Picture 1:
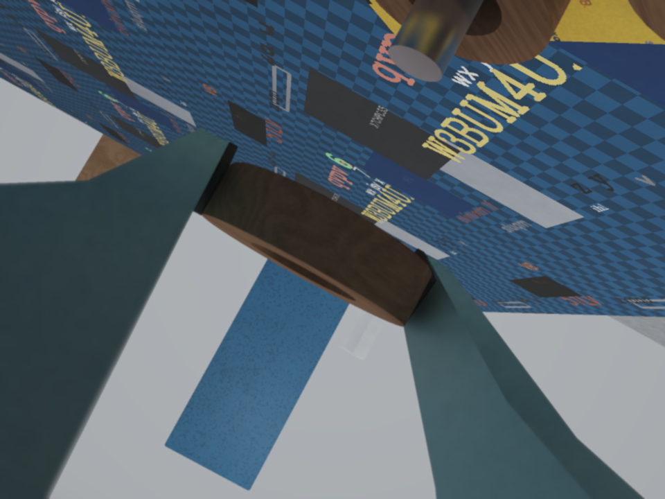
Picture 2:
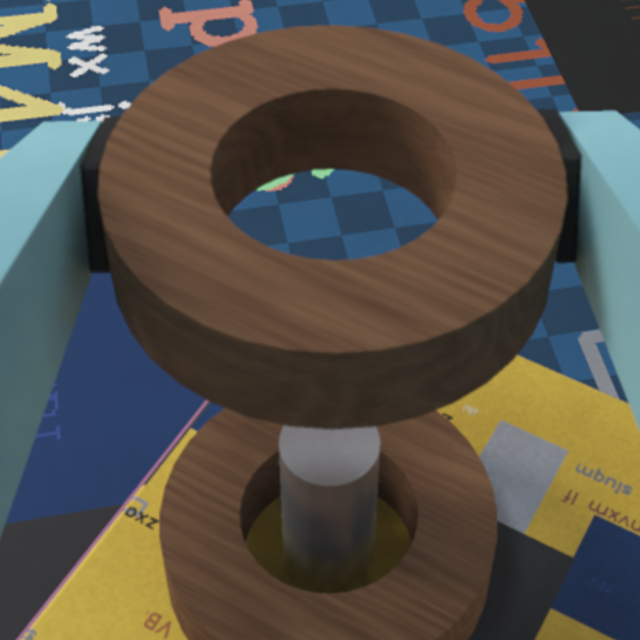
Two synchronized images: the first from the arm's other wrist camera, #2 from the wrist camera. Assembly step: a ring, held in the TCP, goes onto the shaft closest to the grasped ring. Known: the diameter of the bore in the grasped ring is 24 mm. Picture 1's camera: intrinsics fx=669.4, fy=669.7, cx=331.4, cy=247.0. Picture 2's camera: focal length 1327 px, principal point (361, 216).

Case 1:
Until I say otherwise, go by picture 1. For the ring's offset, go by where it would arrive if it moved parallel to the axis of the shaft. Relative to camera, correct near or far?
Far
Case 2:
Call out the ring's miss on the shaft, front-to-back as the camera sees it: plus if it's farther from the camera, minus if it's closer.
-2.4 mm
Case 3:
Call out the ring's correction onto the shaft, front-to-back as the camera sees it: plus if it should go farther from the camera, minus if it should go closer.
+2.4 mm
